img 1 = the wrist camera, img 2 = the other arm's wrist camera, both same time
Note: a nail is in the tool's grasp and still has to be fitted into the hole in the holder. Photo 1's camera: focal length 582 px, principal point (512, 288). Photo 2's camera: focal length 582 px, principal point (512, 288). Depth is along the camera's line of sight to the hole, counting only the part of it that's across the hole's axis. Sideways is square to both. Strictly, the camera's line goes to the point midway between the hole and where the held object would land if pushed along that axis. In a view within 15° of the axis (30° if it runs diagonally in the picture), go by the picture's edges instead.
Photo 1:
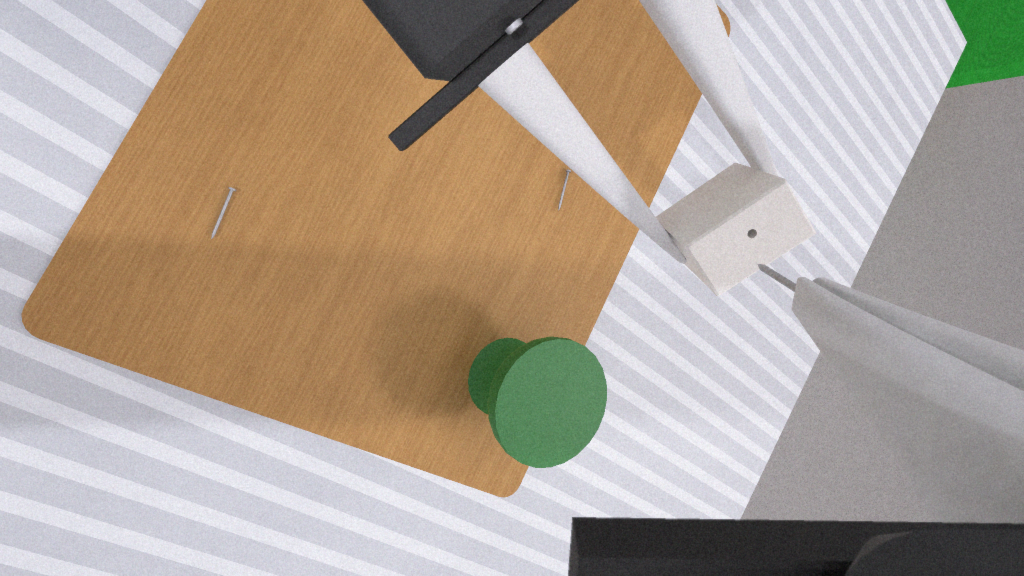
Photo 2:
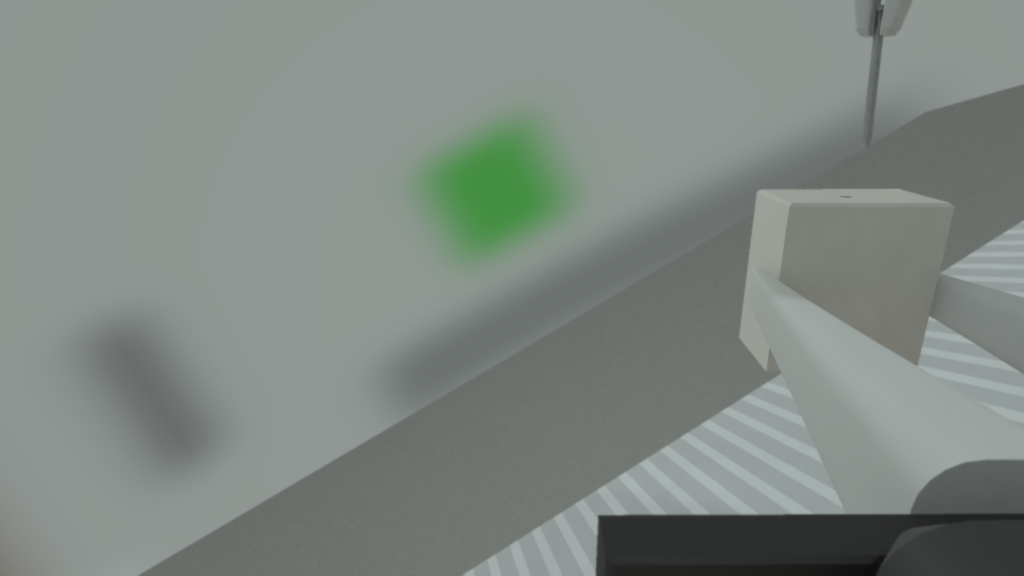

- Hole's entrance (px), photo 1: (752, 233)
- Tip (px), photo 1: (758, 264)
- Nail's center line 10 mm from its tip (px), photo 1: (776, 276)
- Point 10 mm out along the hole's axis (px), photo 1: (767, 242)
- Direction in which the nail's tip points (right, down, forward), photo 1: [-0.07, -0.33, 0.94]
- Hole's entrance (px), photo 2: (846, 196)
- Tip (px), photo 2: (865, 152)
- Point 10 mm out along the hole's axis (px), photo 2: (854, 148)
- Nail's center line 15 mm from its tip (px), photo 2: (873, 78)
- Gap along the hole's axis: 8.7 mm
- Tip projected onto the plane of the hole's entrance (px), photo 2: (858, 193)
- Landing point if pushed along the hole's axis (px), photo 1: (745, 255)

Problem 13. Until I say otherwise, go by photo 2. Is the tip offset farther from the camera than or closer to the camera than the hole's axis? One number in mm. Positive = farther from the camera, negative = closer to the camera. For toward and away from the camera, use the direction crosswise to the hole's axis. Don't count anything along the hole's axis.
+6.1

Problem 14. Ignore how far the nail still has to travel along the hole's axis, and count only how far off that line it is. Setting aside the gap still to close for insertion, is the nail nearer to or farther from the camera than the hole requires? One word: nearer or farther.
farther

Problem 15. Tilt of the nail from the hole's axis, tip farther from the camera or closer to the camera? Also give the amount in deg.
1° closer

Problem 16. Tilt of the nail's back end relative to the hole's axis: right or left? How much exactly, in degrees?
3° left

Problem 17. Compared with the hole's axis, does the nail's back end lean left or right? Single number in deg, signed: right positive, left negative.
-3

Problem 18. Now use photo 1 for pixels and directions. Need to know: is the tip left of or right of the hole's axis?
Left

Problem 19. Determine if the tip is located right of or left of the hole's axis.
Left
